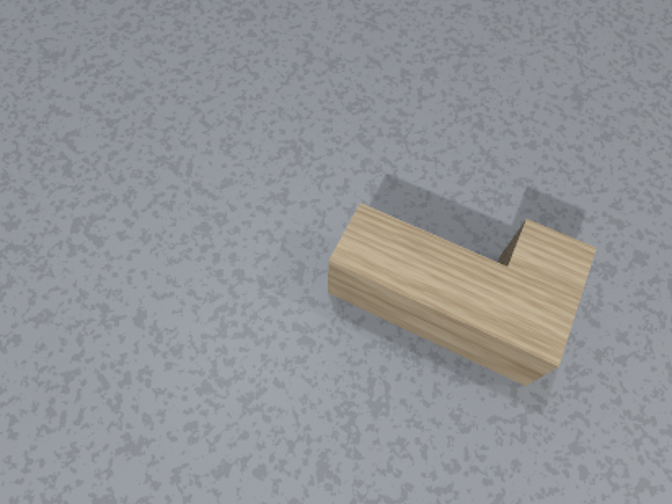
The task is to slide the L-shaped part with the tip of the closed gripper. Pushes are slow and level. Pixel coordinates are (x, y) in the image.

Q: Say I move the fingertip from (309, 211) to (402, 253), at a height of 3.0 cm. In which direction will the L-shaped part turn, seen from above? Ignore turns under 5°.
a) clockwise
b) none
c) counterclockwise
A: b
